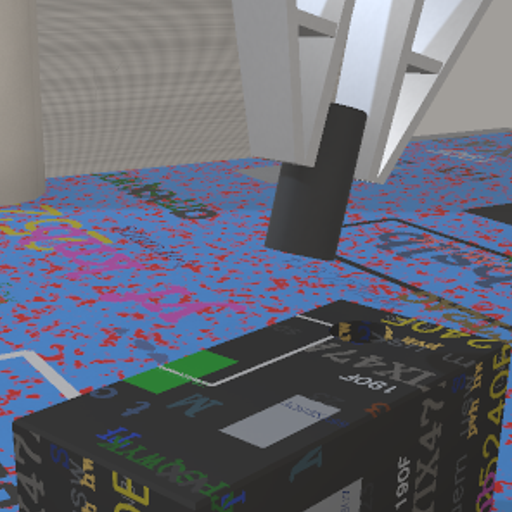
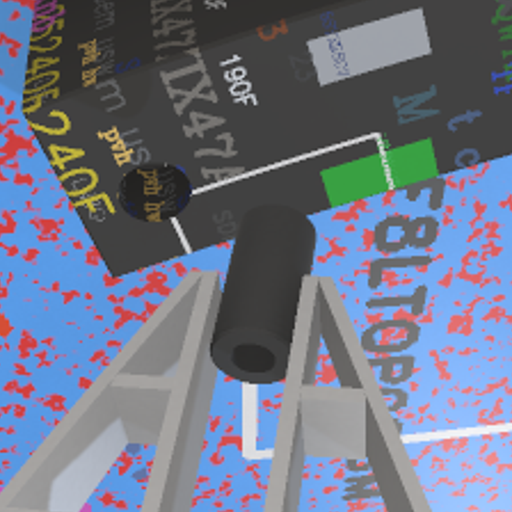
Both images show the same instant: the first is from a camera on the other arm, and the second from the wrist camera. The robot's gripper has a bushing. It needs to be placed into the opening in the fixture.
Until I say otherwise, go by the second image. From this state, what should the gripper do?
Tilt the bushing's tail end 16° right and 3° to the near side, pivoting on its leading end. Move the bushing 14 mm left and 2 mm to the far side. Then guide it straight in.
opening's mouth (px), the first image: (362, 331)
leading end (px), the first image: (299, 253)
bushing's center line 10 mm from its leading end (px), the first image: (315, 179)
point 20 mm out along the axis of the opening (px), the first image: (370, 198)
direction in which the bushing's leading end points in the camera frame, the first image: [-0.20, 0.96, 0.19]
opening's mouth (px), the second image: (154, 193)
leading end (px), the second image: (277, 233)
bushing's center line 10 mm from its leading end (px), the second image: (265, 294)
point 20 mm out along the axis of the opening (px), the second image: (163, 295)
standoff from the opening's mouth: 15 mm
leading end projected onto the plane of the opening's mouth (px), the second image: (261, 163)
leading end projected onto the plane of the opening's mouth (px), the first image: (295, 356)
